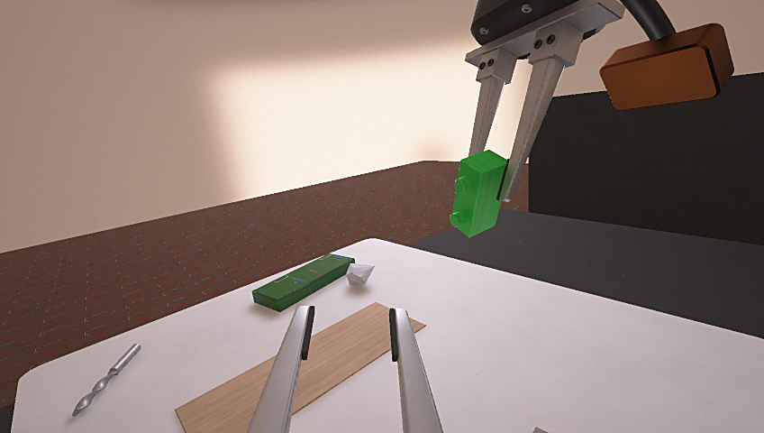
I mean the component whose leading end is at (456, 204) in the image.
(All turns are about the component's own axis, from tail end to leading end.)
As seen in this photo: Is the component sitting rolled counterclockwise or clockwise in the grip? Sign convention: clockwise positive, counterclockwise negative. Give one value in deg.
28
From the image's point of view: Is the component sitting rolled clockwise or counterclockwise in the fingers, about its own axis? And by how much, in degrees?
Clockwise, 28°
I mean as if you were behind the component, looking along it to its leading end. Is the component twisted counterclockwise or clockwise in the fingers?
Counterclockwise
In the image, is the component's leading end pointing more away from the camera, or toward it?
Toward
